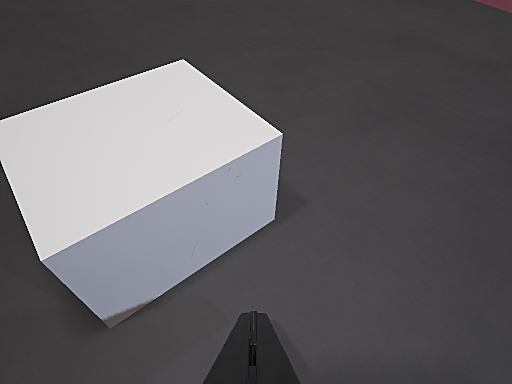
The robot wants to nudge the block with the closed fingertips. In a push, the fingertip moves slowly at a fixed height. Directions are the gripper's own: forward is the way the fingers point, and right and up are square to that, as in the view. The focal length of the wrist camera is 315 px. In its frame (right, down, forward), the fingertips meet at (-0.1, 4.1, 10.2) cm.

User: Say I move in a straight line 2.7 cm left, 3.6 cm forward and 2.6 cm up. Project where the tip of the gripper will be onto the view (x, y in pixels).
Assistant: (191, 210)

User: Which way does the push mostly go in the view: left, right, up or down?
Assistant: up

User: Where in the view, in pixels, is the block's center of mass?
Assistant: (150, 178)

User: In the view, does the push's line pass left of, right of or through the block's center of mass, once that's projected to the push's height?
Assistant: Right of it

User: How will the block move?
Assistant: It slides, and turns counterclockwise by about 10° (seen from above).

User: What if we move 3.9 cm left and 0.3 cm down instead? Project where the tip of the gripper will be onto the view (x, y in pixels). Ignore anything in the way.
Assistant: (134, 326)
